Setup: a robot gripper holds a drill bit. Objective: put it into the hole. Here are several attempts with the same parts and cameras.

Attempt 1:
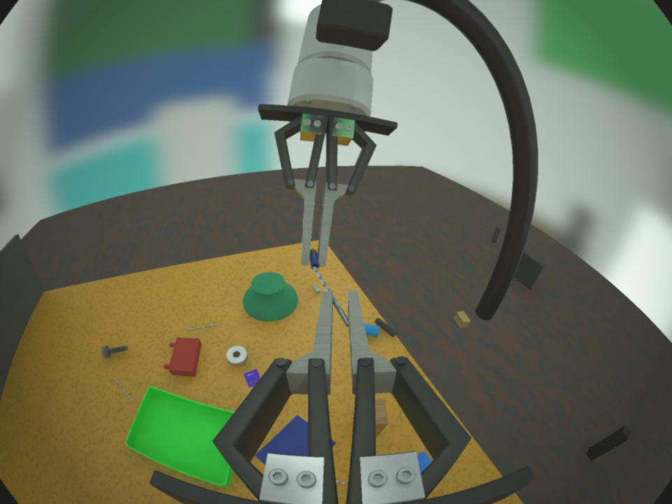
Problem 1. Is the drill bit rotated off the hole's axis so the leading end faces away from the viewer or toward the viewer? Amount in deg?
toward, 7.5 degrees
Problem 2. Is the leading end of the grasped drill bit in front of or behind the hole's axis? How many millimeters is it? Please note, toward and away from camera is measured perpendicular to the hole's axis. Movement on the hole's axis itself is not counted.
0 mm

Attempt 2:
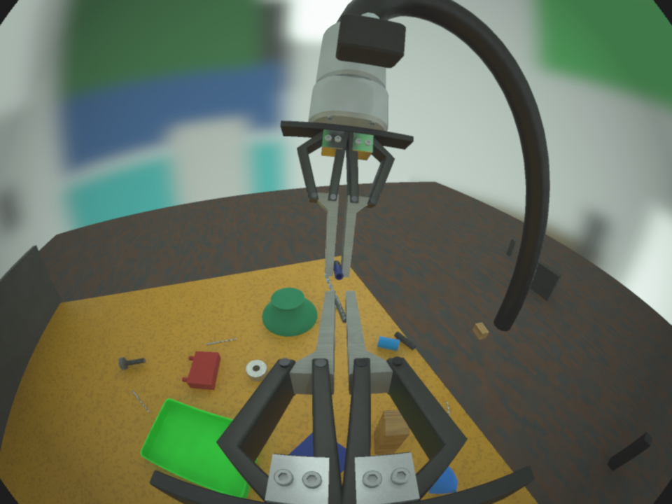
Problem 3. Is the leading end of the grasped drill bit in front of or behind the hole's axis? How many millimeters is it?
in front, 4 mm

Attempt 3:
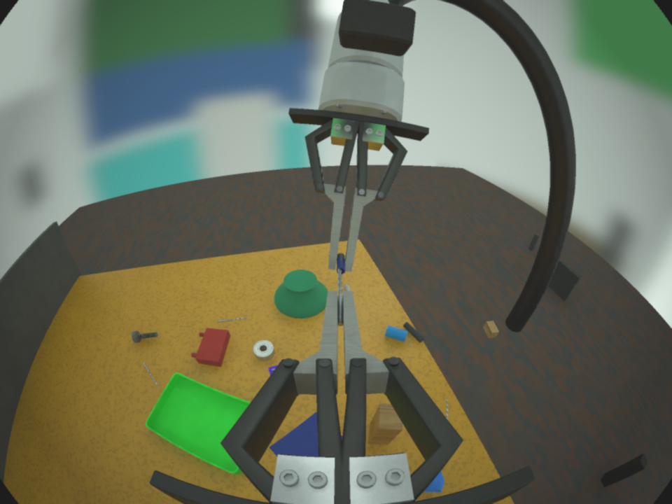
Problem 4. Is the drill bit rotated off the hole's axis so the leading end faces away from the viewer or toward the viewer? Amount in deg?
0.0 degrees
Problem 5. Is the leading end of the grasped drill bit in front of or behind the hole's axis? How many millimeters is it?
in front, 1 mm
